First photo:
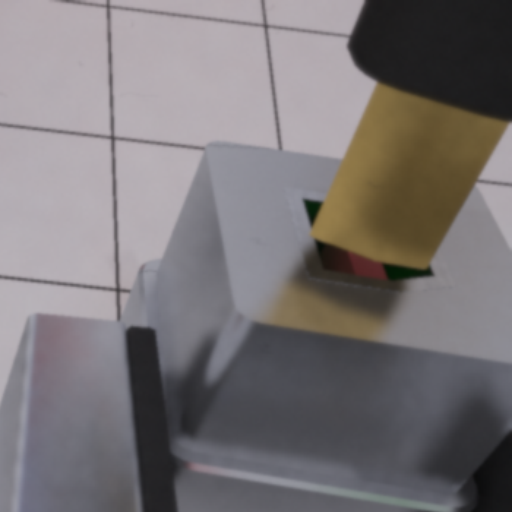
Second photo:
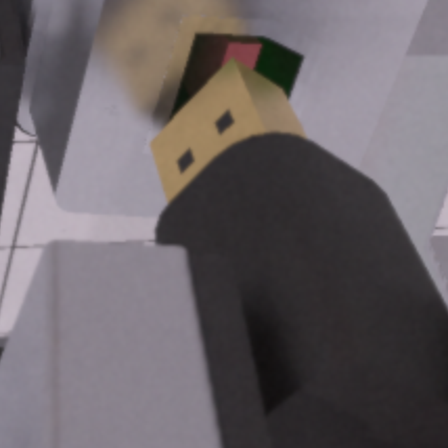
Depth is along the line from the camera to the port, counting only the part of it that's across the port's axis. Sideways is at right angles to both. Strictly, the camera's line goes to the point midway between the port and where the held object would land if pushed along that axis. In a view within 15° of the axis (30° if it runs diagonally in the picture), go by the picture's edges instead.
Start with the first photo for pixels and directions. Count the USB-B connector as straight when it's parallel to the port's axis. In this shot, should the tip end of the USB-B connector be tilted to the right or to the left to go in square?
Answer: It should be tilted to the left.

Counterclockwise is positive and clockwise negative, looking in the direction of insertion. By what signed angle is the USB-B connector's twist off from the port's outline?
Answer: -28°

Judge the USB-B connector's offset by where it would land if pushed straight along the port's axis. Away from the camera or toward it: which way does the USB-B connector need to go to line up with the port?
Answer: away

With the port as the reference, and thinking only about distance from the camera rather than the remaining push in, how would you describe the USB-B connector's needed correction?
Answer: Further from the camera
